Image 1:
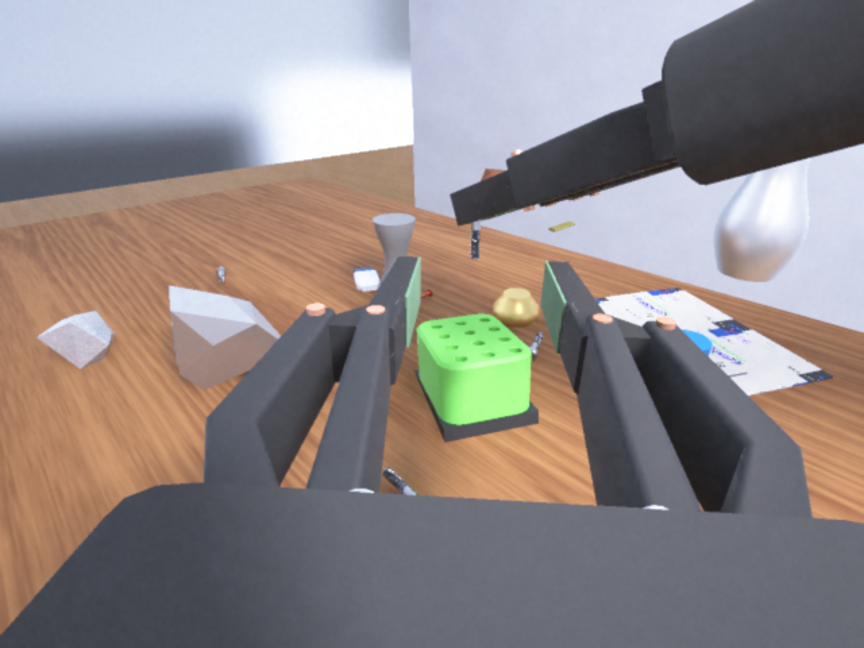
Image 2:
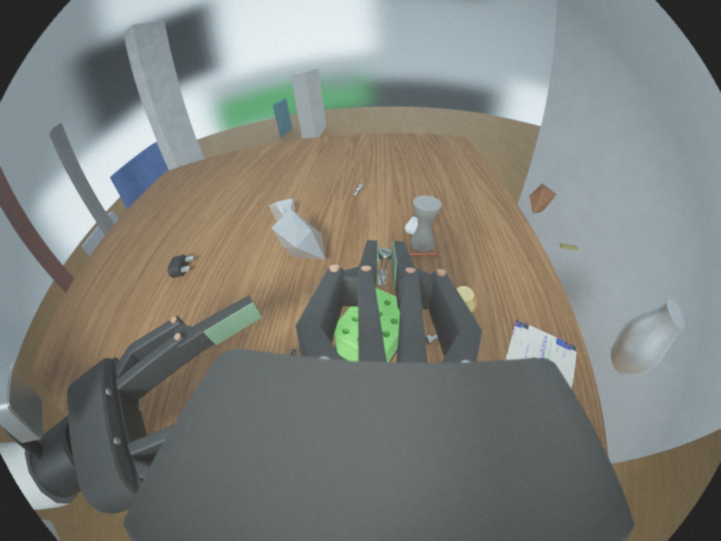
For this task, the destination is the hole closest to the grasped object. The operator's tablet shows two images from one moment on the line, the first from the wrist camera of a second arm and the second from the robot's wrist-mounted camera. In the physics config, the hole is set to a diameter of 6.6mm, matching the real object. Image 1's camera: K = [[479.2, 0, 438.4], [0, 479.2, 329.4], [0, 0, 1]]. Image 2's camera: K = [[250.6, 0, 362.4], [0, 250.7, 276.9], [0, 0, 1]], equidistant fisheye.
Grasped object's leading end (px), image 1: [474, 258]
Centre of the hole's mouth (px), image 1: [469, 332]
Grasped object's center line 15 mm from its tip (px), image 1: [475, 230]
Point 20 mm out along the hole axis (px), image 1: [469, 299]
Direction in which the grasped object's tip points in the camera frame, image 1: [0.00, 0.93, 0.37]
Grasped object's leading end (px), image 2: [381, 282]
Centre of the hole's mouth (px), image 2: [379, 313]
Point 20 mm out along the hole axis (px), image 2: [380, 299]
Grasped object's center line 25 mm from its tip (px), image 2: [384, 257]
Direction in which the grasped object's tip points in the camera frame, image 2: [-0.04, 0.71, 0.71]
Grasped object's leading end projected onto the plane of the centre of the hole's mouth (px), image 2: [379, 318]
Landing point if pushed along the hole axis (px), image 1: [475, 334]

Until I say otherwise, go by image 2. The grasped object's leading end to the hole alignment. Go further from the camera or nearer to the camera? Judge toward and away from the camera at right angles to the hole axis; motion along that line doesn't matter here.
Further

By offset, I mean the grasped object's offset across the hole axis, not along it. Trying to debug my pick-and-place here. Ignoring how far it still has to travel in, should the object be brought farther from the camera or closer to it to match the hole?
Farther

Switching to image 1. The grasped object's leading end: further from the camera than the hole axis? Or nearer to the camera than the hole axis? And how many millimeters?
Nearer, 3 mm

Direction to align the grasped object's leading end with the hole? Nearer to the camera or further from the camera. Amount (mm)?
Further, 3 mm
